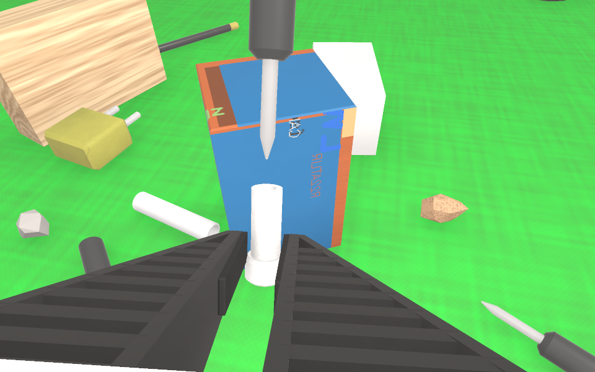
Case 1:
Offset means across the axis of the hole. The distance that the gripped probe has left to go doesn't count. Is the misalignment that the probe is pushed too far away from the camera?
Yes
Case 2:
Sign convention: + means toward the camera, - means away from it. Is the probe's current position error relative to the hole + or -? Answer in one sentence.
The error is -.
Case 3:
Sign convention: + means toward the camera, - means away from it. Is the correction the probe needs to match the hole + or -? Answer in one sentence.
The correction is +.
